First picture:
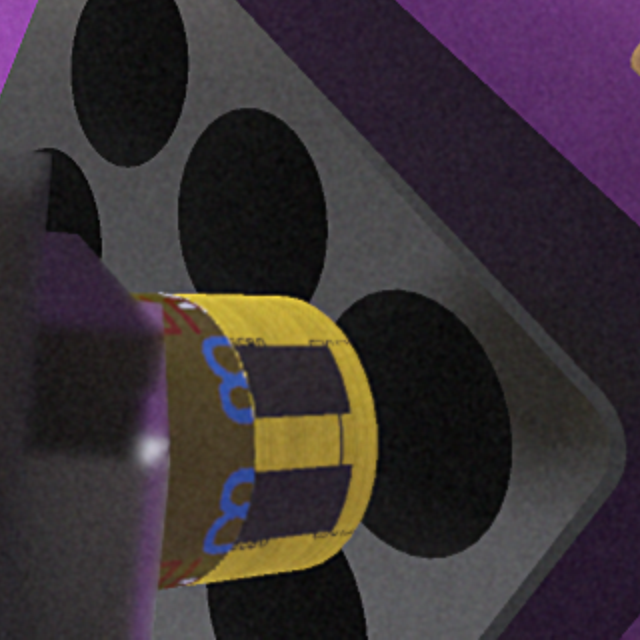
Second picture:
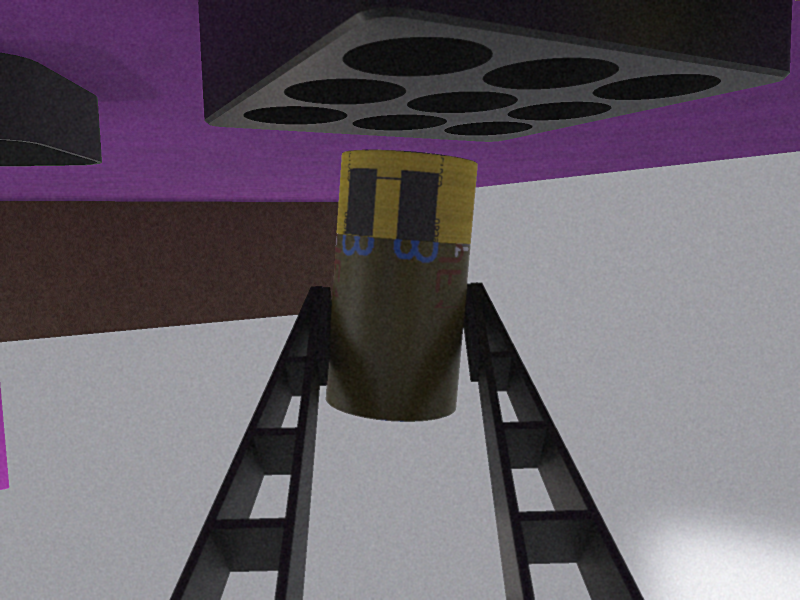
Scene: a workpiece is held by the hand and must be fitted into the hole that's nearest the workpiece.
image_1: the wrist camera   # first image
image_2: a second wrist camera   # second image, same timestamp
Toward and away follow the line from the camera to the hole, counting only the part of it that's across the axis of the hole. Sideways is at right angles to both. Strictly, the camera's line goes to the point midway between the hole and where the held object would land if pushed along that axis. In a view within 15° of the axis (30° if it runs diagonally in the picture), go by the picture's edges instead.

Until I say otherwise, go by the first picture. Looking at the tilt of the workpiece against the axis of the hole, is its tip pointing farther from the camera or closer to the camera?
Farther
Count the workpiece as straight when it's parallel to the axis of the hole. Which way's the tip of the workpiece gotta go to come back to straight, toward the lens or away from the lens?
Toward
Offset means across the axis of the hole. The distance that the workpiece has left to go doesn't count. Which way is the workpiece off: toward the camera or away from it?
Toward the camera, 1 mm.
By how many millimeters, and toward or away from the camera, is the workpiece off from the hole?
1 mm toward the camera.
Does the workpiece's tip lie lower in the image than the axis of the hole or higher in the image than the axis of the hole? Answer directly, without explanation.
Higher
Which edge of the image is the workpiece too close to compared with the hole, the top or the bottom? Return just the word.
top
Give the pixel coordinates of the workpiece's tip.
[282, 429]
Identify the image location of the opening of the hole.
[405, 421]
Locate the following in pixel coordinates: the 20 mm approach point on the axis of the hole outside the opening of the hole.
[299, 443]
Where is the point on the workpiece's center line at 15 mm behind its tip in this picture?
[190, 434]
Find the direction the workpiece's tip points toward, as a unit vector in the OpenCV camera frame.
[0.79, 0.14, 0.60]
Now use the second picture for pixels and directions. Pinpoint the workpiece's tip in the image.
[409, 158]
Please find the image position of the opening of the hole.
[417, 58]
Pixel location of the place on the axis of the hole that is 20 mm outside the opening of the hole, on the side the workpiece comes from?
[419, 144]
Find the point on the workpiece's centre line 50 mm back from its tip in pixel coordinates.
[394, 360]
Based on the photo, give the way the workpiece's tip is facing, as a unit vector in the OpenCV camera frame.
[0.08, -0.99, -0.11]
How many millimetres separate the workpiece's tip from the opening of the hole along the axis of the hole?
23 mm
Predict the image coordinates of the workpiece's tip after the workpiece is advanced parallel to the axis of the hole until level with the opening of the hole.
[407, 59]
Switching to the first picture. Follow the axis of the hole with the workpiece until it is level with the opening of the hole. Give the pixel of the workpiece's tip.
[407, 404]
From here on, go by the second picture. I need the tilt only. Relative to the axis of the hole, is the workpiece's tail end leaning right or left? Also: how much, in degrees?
Left, 5.8°
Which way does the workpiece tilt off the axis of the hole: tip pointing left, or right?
Right
